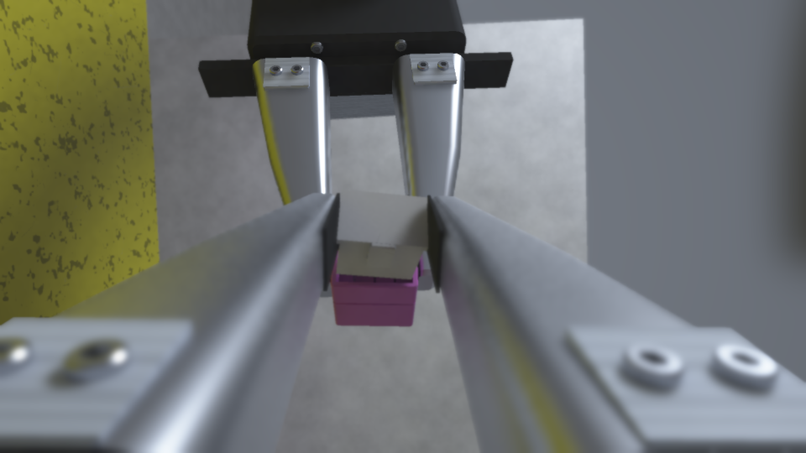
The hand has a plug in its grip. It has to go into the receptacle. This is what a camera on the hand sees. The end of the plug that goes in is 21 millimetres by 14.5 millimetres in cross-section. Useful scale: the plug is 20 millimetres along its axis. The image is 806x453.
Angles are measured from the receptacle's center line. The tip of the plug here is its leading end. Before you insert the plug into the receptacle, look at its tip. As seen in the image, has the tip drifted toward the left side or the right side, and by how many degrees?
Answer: The left side, 6 degrees
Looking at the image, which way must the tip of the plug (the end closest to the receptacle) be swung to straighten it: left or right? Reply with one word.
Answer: right
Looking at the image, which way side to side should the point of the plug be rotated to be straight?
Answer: Right
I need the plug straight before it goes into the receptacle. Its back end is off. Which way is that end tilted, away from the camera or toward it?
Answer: Toward the camera.
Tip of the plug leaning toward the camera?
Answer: No
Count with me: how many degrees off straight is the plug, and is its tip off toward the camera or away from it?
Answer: 8 degrees, away from the camera.
